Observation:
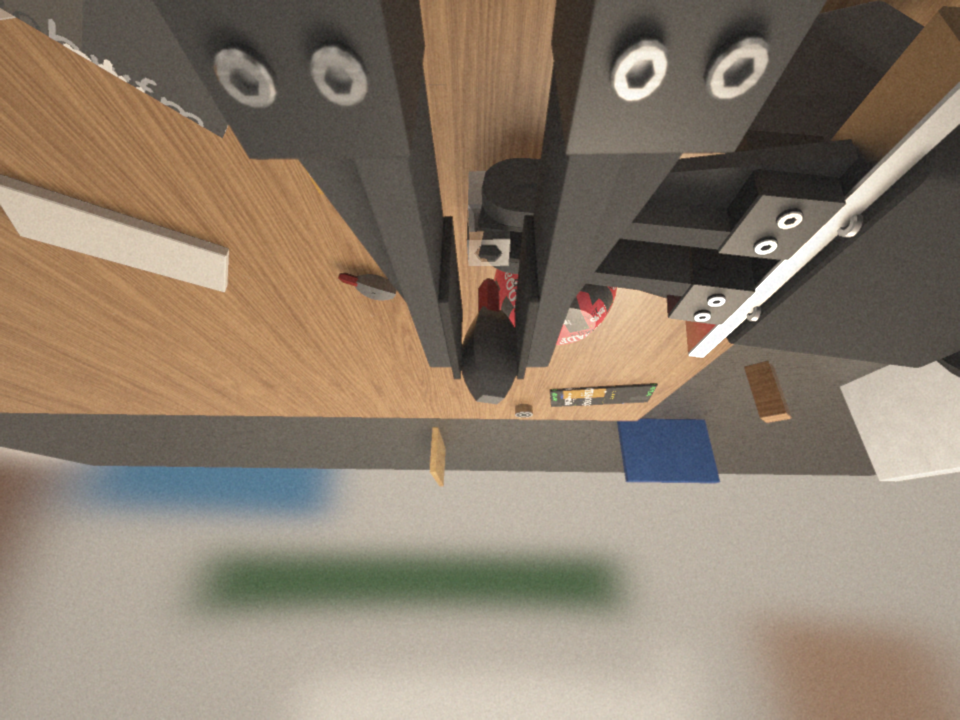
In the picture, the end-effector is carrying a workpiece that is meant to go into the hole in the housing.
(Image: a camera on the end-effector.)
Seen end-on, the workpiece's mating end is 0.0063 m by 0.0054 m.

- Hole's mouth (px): (488, 253)
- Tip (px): (488, 281)
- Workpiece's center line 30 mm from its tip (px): (490, 382)
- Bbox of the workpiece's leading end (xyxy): [483, 277, 493, 284]
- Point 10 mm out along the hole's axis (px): (488, 283)
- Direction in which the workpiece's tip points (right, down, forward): [0.00, -0.89, 0.45]
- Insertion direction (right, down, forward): [0.01, -0.90, 0.44]
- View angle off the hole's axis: 48°
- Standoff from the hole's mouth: 6.3 mm
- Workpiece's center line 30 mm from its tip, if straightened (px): (489, 383)
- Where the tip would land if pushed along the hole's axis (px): (488, 263)

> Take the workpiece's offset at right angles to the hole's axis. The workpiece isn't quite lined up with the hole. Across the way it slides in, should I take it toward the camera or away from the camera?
toward

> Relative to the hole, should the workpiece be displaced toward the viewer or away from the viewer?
Toward the viewer

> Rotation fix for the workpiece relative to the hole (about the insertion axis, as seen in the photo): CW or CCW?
CCW

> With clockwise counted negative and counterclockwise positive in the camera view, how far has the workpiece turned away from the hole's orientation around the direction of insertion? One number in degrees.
-22°
